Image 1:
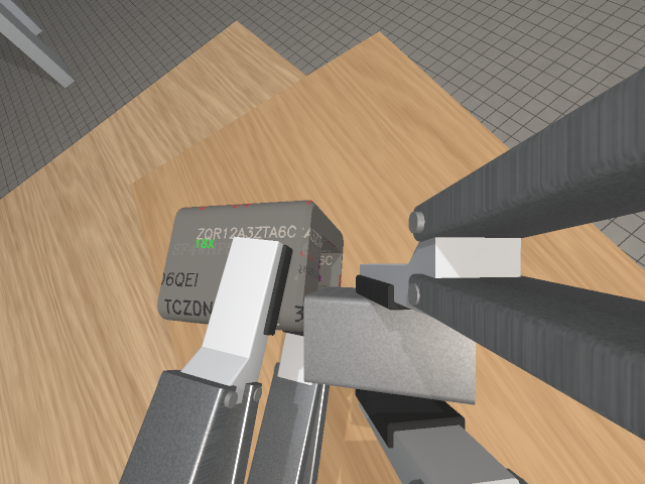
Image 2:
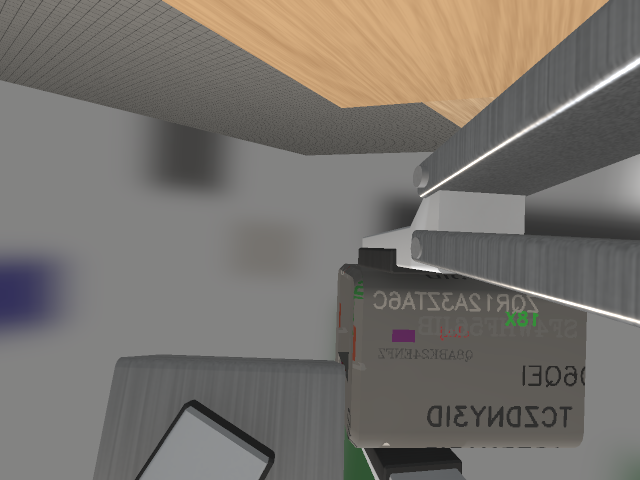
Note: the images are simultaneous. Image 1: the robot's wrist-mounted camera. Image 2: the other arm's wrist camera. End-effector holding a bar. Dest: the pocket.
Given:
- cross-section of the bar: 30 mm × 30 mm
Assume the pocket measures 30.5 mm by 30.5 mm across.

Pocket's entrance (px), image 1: (330, 276)
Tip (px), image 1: (318, 329)
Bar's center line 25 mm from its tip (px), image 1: (384, 335)
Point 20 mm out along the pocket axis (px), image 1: (373, 277)
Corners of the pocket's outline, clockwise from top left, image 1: (322, 234), (342, 252), (337, 313), (316, 305)
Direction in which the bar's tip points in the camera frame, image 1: [-0.95, -0.01, 0.31]
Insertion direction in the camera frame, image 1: [-0.94, 0.01, 0.33]
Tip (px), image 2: (336, 420)
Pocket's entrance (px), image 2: (343, 321)
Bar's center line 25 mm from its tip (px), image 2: (243, 418)
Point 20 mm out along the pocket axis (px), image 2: (285, 319)
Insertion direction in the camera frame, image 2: [1.00, 0.03, 0.05]
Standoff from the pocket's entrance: 0.40 cm
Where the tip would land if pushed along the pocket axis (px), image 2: (351, 420)
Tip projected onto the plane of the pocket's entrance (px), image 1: (308, 329)
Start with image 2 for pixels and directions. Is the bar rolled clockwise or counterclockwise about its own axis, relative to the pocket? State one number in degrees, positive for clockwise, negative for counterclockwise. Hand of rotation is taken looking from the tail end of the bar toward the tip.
-16
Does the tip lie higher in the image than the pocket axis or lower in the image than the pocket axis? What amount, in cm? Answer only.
2.86 cm lower
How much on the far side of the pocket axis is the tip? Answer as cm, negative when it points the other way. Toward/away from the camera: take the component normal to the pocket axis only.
-1.64
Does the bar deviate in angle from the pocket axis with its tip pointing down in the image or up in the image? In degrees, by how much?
1° down
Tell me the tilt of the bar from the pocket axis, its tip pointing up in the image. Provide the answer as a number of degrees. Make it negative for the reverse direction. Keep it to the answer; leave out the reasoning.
-1
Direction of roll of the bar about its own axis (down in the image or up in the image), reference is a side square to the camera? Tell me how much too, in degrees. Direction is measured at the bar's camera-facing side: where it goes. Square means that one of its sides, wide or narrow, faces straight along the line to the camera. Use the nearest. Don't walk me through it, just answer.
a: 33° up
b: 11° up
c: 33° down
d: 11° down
d
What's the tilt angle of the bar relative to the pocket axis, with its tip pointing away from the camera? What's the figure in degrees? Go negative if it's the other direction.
+1
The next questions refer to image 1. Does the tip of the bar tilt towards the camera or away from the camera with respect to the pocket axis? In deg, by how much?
1° towards
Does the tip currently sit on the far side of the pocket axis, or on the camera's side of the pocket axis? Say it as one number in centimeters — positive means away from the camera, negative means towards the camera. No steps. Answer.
-2.45
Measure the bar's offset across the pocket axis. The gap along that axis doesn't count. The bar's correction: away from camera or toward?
Away from the camera.
